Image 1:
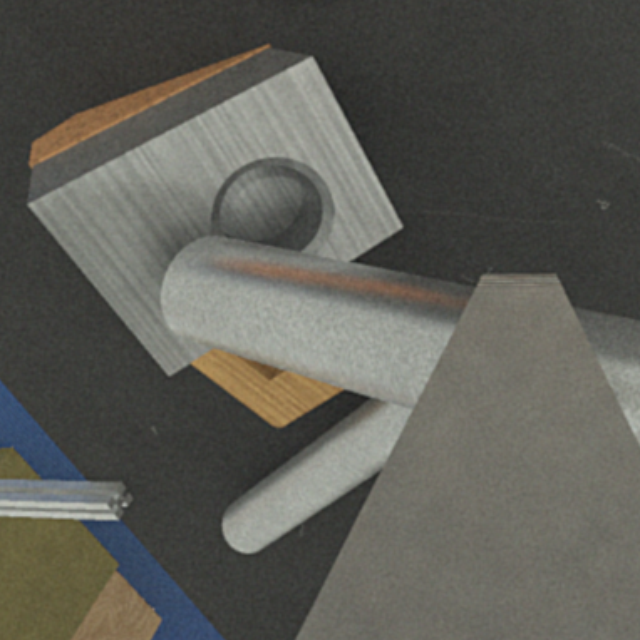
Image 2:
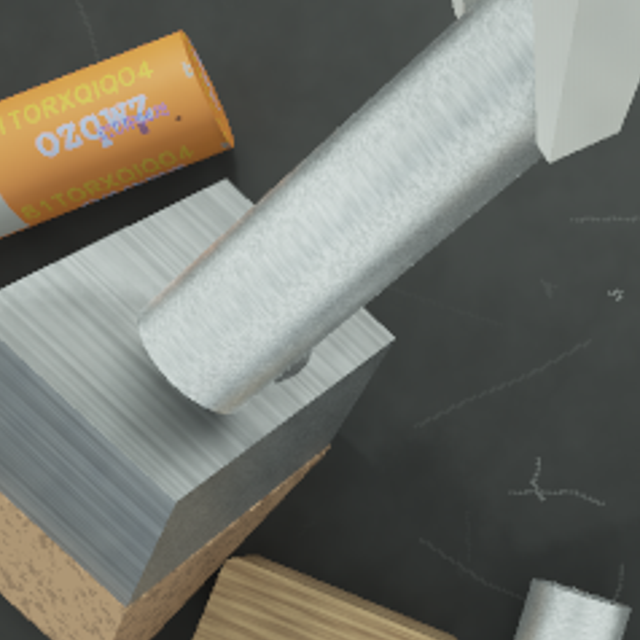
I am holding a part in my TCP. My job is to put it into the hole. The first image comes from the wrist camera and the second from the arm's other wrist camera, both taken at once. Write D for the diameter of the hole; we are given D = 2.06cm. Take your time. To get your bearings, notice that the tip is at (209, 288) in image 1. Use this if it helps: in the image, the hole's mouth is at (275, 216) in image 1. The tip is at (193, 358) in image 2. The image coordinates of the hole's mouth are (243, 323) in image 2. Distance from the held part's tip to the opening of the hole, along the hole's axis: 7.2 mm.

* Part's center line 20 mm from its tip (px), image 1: (286, 308)
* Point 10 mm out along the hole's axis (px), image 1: (288, 228)
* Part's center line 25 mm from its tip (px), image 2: (309, 257)
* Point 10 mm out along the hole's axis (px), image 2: (260, 285)
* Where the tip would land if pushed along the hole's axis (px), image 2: (181, 386)
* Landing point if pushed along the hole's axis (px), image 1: (203, 277)
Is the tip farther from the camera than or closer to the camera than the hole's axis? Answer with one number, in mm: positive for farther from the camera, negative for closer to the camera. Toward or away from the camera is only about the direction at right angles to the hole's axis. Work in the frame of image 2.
-17.5
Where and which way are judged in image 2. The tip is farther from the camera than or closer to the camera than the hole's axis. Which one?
Closer
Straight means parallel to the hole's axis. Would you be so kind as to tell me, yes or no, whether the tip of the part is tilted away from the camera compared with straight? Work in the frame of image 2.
No
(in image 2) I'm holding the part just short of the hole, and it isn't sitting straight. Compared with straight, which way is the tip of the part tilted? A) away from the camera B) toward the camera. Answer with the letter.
B
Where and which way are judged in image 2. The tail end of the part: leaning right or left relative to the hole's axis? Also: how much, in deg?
21.5° right
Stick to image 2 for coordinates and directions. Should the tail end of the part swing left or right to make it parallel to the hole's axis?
Left
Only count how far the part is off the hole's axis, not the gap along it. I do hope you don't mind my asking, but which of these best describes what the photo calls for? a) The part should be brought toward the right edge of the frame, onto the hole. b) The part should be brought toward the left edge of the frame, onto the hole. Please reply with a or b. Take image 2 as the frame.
a
